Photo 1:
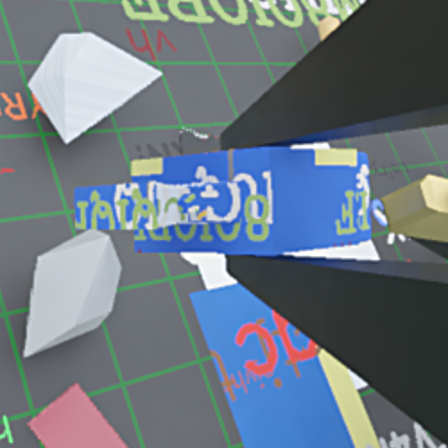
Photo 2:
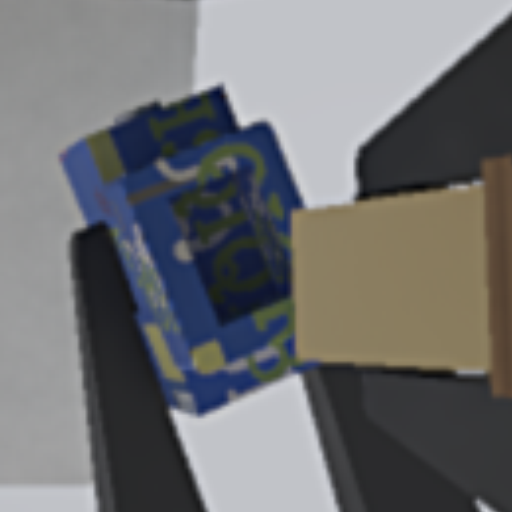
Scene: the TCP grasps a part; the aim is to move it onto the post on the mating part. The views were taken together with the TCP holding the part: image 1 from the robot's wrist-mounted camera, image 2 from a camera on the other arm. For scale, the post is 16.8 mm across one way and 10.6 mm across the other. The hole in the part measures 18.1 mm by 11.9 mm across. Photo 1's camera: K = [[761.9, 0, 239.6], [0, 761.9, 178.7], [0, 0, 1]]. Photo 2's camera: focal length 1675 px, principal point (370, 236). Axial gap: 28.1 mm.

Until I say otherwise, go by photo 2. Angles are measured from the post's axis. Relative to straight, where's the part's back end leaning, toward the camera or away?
It's leaning away from the camera.
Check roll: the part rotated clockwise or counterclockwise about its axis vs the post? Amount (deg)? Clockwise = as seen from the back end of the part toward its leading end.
20° clockwise
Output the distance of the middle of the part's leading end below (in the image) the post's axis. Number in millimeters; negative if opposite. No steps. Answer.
-5
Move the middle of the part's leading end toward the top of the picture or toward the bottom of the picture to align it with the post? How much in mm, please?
5 mm down
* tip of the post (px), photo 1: (404, 203)
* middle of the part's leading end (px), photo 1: (323, 198)
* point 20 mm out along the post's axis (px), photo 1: (359, 195)
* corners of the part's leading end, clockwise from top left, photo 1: (279, 159), (368, 151), (372, 242), (282, 241)
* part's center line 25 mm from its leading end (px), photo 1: (257, 201)
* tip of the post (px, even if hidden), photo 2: (328, 283)
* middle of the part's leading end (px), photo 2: (235, 245)
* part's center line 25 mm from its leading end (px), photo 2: (196, 251)
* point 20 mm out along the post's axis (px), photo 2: (262, 286)
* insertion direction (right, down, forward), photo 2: [0.44, -0.04, -0.90]
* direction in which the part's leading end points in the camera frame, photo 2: [0.30, -0.04, -0.95]
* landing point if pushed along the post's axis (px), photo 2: (325, 236)
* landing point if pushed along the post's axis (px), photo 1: (388, 210)
